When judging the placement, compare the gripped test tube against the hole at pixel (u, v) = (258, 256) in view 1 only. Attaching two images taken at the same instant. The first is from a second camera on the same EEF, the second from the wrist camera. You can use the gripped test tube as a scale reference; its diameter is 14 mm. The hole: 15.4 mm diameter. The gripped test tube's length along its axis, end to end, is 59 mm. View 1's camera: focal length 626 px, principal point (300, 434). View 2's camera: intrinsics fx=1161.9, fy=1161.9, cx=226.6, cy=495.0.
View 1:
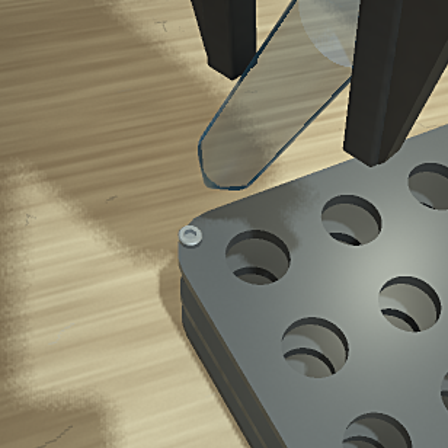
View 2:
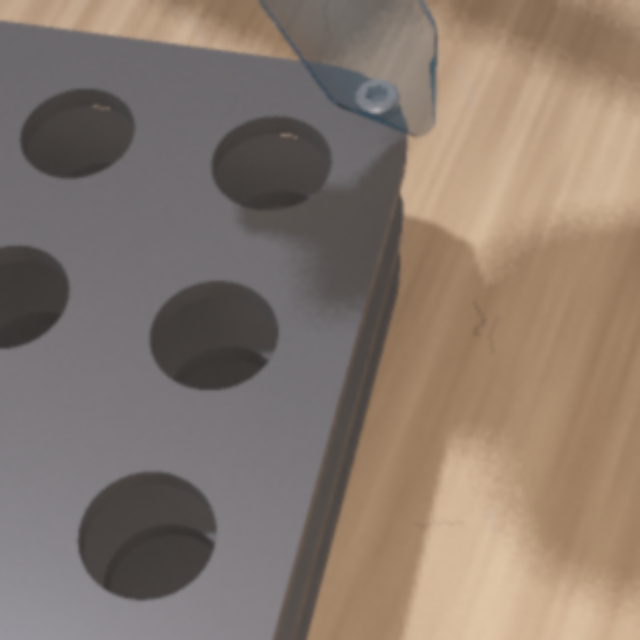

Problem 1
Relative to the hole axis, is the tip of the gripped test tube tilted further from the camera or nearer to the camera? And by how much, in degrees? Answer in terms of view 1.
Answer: 17° further
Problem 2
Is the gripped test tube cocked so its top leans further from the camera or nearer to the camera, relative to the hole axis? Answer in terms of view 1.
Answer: nearer
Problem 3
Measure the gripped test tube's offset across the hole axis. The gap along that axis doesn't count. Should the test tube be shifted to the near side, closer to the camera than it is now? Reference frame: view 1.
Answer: Yes
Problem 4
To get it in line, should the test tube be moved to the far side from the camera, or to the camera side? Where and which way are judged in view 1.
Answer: To the camera side, 14.1 mm.
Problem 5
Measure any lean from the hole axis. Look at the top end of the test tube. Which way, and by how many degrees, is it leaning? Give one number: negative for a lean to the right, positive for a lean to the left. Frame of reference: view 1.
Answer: -19°
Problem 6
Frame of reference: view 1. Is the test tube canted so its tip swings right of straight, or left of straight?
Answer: Left
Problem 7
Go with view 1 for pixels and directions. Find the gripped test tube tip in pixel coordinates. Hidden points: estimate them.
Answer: (210, 181)
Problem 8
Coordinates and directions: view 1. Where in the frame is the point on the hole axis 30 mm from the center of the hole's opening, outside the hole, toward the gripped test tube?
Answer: (270, 160)
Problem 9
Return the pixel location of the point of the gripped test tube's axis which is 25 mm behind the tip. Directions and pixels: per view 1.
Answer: (251, 129)
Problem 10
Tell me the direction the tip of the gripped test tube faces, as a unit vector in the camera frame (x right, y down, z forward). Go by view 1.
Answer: [-0.45, 0.04, 0.89]
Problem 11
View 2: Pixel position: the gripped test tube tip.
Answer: (421, 124)
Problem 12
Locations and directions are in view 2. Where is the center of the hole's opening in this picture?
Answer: (271, 162)
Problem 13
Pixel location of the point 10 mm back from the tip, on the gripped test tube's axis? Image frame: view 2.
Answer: (387, 71)
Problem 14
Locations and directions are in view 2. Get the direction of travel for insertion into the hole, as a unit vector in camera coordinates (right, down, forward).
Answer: [0.10, 0.43, 0.90]
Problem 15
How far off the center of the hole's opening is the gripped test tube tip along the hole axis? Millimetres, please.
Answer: 7.2 mm
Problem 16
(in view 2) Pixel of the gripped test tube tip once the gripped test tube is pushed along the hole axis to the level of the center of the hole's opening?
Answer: (418, 165)
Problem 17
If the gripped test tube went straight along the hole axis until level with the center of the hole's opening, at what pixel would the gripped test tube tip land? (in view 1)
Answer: (210, 202)
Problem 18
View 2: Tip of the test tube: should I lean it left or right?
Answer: Left.
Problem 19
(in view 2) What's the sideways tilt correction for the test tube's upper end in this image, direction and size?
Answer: Right, 25°
